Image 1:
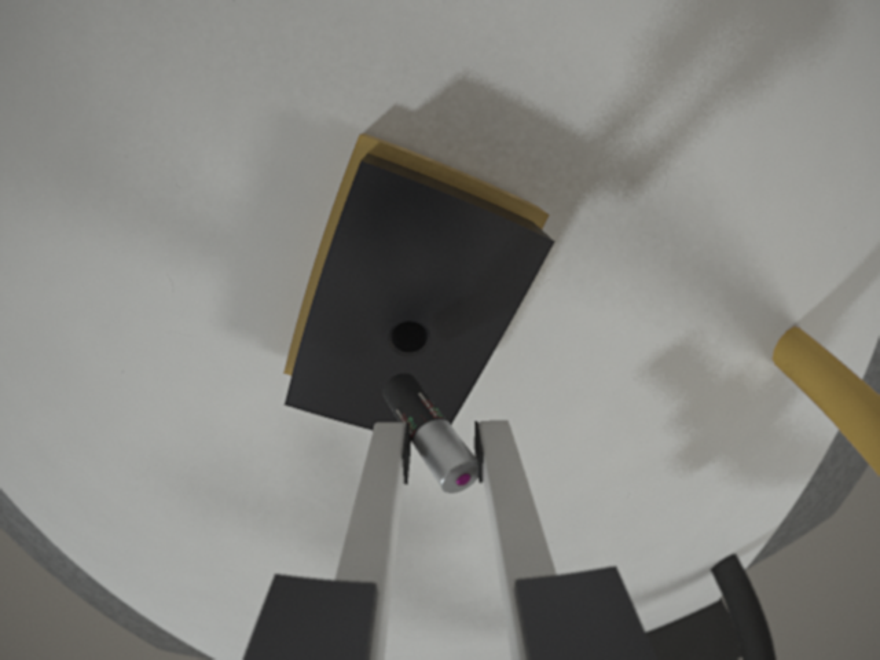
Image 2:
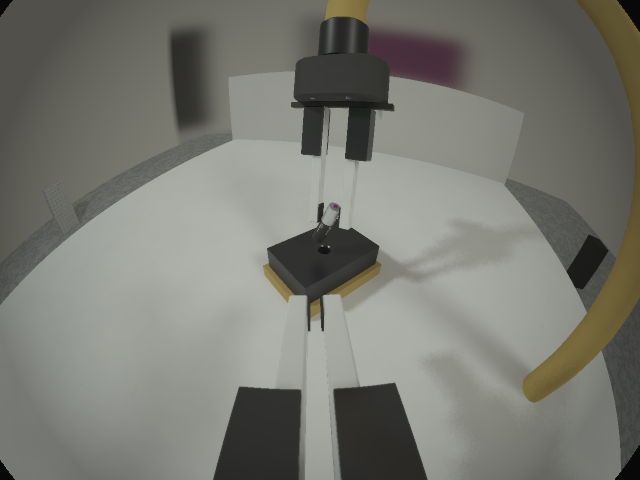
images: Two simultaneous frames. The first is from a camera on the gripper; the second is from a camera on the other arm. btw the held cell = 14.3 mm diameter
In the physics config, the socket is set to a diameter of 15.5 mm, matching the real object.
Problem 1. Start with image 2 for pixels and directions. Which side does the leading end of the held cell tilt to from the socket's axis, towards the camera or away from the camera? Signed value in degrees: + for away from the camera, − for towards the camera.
+10
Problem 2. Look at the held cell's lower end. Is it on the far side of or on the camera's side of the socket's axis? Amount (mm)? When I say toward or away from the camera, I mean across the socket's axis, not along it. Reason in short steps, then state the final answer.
Image 2: leading end at (317, 238), socket at (324, 249)
Image 1: leading end at (399, 387), socket at (409, 338)
Let g be the gap along the axis, d the offset away from image 2's camera, and s the offset to the right in image 2
s ≈ -8.3 mm
In image 2 it looks 12.2 mm out along the axis: 0.77 g + 0.63 d + 0.01 s = 12.2
In image 1 it looks 18.8 mm out along the axis: 0.52 g - 0.77 d - 0.37 s = 18.8
Solving: g = 21.0 mm, d = -6.2 mm
Answer: Camera's side, 6.2 mm
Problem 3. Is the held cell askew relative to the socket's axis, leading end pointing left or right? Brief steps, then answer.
Leading end at (317, 238)
50 mm back along its center line: (335, 207)
If it were straight, that would be at (319, 199)
The difference has a component of 16.2 px right
At about 0.98 px/mm, that's 16.2 / 0.98 = 16.5 mm
Its back end leans asin(16.5 / 50) = 19° that way, so its leading end points left
Answer: Left
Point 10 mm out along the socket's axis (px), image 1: (410, 351)
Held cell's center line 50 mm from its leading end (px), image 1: (462, 478)
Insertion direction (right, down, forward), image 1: [-0.09, -0.49, 0.87]
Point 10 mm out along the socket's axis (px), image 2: (324, 242)
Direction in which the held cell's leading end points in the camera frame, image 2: [-0.34, 0.63, 0.70]
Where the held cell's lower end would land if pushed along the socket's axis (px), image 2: (317, 252)
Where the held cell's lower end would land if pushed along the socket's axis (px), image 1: (399, 357)
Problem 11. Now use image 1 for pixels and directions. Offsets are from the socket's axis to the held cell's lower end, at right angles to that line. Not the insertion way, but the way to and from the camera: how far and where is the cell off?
9.4 mm too far from the camera
